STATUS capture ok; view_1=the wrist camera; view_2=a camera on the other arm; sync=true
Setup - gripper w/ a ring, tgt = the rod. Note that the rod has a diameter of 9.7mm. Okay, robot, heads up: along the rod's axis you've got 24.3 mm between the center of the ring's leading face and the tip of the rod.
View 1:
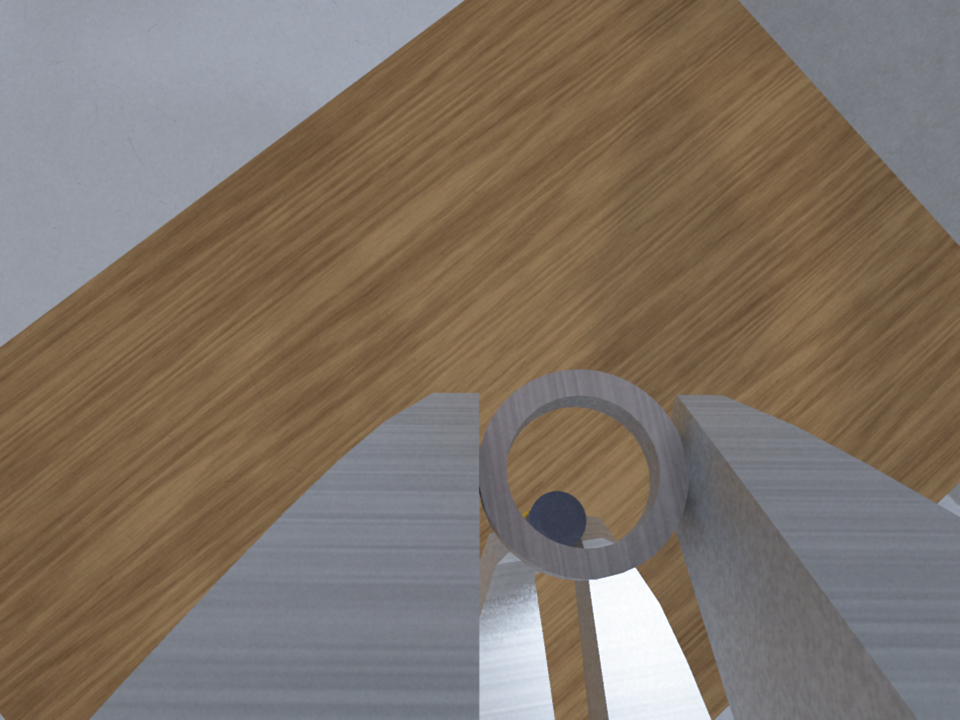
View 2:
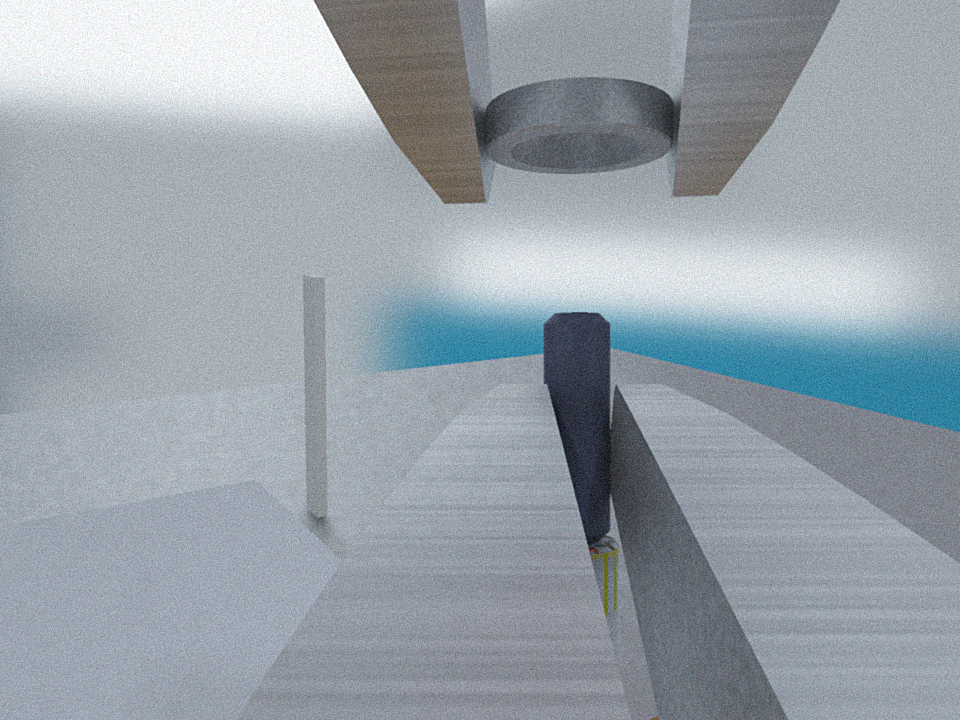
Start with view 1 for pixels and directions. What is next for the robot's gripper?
It's lined up and straight, so push it straight on.
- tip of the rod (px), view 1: (558, 518)
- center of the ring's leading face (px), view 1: (577, 477)
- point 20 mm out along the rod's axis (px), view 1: (573, 502)
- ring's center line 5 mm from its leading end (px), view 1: (582, 471)
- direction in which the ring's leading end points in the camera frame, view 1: [-0.01, 0.31, 0.95]
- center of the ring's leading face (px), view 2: (577, 152)
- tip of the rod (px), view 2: (576, 313)
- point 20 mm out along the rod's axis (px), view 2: (576, 176)
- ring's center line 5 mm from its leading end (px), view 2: (577, 118)
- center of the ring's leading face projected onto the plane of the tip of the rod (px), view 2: (577, 314)
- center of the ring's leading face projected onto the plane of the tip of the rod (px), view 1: (558, 500)

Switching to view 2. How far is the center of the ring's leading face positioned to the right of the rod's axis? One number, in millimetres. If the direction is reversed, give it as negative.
+0.1
